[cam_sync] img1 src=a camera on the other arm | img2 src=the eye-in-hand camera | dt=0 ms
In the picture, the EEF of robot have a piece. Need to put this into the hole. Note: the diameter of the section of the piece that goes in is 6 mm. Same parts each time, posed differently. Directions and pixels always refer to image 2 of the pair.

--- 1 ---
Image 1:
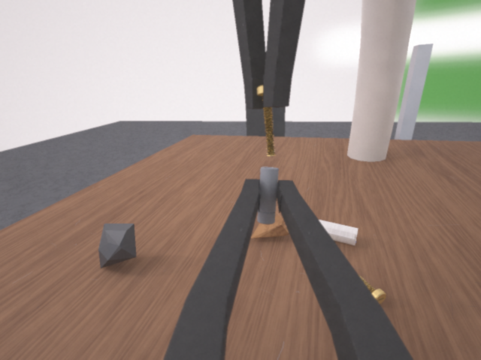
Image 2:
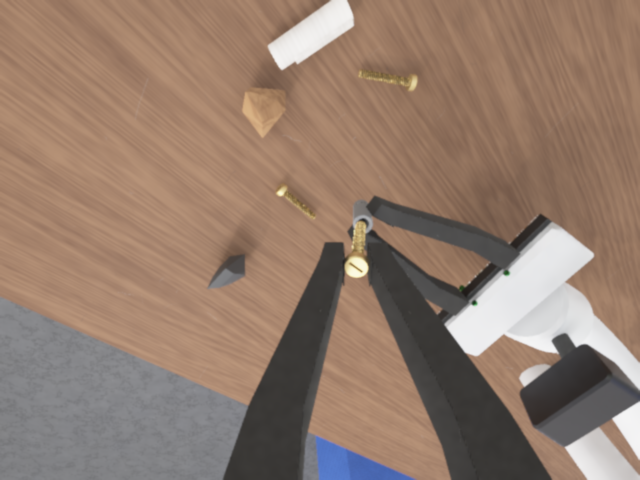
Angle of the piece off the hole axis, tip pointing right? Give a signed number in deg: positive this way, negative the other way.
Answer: 5
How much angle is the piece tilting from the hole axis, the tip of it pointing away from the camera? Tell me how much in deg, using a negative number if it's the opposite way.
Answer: -7
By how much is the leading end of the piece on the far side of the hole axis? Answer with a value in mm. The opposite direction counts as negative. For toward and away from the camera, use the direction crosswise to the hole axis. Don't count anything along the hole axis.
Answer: -2.0
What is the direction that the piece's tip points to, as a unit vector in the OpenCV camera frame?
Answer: [0.16, -0.48, 0.86]

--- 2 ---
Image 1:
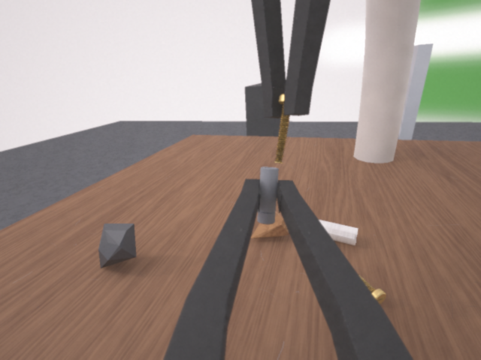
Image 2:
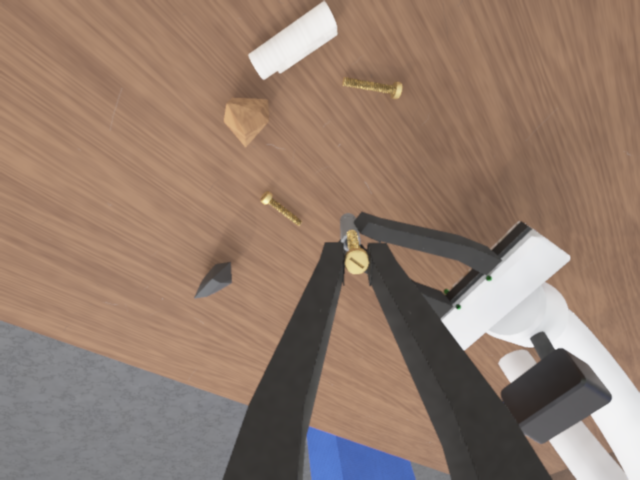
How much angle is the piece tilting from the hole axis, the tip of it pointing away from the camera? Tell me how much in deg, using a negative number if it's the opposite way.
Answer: 6
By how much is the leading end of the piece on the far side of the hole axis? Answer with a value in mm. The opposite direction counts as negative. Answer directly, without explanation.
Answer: -6.7
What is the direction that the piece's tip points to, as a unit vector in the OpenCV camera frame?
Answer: [0.04, -0.31, 0.95]

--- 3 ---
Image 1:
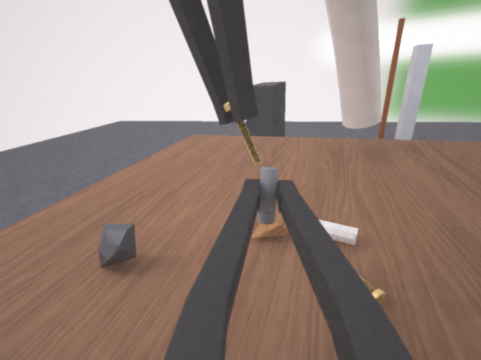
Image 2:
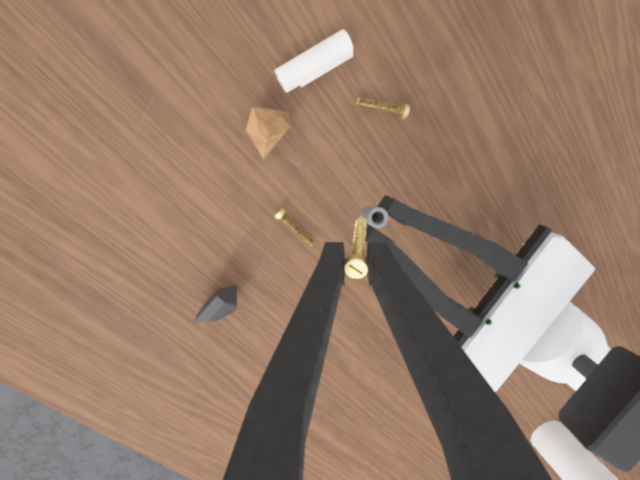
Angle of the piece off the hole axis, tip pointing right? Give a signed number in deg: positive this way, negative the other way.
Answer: 9
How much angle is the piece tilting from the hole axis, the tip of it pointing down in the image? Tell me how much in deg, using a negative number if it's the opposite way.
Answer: -26
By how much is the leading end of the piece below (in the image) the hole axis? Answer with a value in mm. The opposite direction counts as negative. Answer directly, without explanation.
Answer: 2.2
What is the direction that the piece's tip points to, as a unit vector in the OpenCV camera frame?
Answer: [0.16, -0.55, 0.82]
